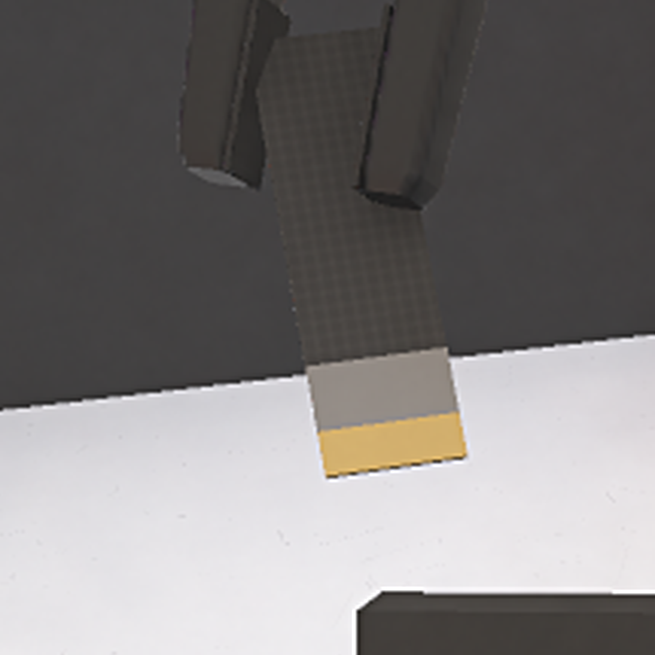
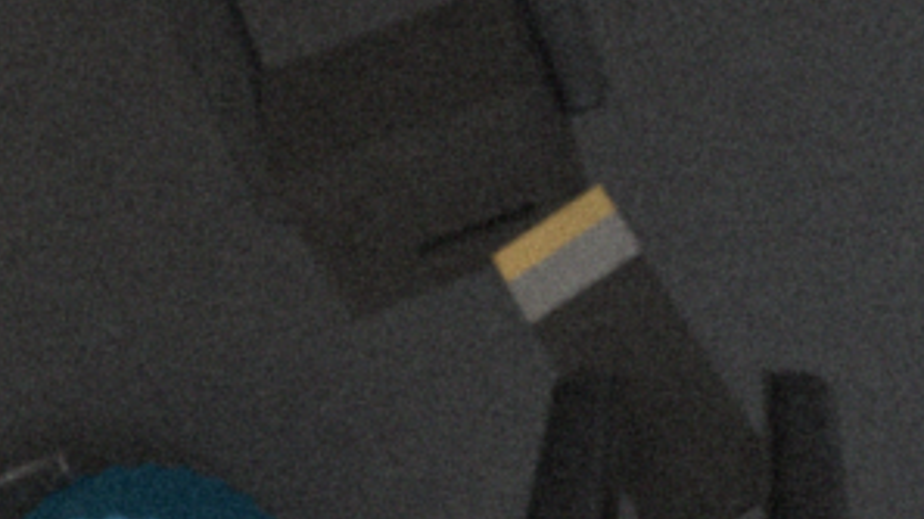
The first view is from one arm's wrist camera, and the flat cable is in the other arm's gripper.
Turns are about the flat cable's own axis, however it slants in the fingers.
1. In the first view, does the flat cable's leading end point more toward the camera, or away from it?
Toward

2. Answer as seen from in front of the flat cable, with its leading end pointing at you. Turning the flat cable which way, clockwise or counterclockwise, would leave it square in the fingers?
Counterclockwise

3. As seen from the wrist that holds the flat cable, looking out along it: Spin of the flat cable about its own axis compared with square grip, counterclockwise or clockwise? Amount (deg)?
23° counterclockwise

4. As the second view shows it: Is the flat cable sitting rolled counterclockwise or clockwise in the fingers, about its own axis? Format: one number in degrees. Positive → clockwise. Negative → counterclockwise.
-23

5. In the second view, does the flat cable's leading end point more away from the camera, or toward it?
Away

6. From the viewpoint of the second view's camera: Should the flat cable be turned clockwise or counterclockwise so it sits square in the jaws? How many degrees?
23° clockwise
